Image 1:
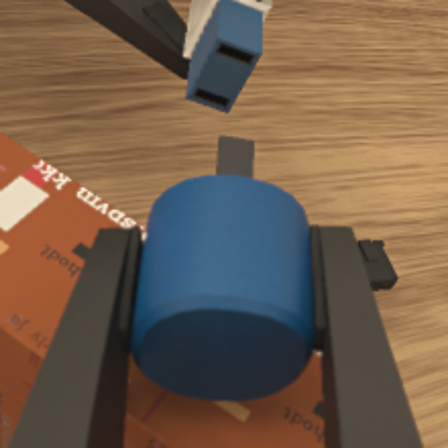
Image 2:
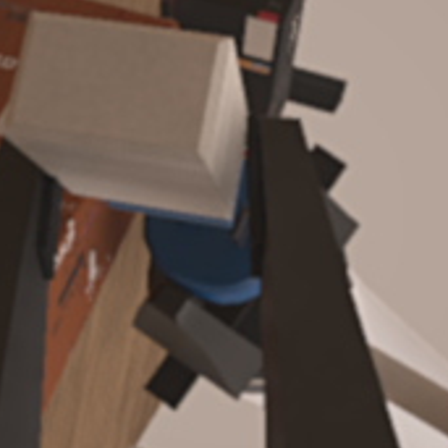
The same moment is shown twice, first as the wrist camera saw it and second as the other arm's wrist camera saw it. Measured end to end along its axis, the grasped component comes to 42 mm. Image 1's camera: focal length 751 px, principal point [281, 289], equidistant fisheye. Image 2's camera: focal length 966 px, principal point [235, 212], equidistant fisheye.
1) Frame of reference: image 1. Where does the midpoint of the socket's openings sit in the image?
[223, 77]
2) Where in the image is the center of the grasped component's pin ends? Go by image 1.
[229, 164]
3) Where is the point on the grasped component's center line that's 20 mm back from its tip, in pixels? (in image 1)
[226, 246]
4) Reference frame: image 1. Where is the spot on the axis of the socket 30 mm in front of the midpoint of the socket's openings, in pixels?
[217, 171]
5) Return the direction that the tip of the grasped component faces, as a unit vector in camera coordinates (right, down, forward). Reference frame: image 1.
[-0.01, -0.79, 0.61]
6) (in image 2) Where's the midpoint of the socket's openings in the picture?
[177, 185]
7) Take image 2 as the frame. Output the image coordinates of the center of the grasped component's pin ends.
[207, 207]
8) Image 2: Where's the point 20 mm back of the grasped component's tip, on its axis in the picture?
[215, 224]
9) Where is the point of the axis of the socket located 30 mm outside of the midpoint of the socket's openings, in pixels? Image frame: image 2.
[198, 217]
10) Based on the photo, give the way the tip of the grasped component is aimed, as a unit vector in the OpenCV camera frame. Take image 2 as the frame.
[-0.05, -0.17, -0.98]
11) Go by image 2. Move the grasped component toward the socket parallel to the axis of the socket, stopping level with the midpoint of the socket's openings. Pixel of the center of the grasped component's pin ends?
[189, 174]
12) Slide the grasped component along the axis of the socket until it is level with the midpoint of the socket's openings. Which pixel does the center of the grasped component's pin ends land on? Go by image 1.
[233, 75]
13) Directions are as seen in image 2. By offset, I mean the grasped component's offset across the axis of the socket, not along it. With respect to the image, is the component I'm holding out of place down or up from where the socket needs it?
up
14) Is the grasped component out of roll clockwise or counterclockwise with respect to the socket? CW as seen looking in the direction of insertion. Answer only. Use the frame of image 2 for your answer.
counterclockwise
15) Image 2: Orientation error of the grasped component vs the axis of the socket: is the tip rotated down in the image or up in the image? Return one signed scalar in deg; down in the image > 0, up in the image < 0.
0
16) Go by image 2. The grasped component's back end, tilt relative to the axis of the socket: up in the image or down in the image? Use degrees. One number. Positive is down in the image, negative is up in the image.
0
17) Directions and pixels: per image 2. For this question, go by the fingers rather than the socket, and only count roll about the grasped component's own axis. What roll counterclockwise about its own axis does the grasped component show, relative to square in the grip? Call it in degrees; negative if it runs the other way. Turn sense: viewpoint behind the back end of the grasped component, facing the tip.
-12
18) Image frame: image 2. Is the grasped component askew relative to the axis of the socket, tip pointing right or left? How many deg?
1° right
